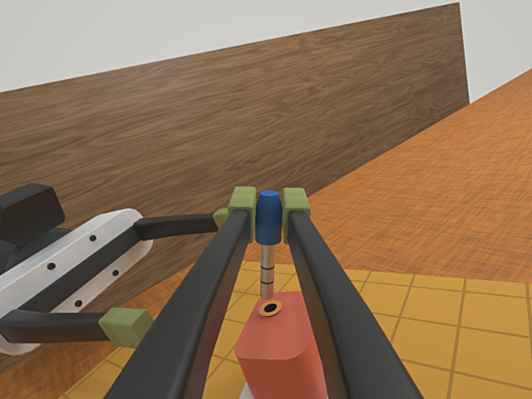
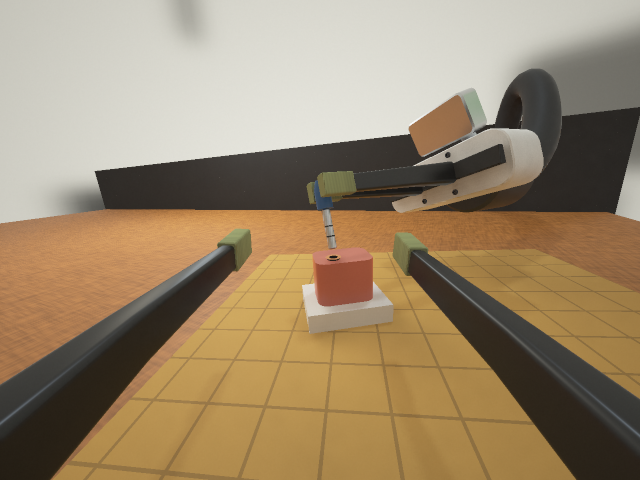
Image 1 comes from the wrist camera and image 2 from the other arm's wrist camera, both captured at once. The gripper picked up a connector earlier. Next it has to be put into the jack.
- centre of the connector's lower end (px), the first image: (266, 297)
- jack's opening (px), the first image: (270, 307)
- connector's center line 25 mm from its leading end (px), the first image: (268, 249)
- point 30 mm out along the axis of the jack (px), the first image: (251, 253)
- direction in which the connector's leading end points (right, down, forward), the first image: [-0.02, 0.95, 0.32]
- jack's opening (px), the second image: (333, 257)
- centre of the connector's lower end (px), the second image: (332, 249)
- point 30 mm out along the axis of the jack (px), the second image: (331, 217)
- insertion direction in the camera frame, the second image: [0.06, 0.96, 0.26]
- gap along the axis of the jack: 0.62 cm
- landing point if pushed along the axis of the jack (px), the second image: (333, 257)
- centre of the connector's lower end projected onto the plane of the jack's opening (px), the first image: (270, 307)
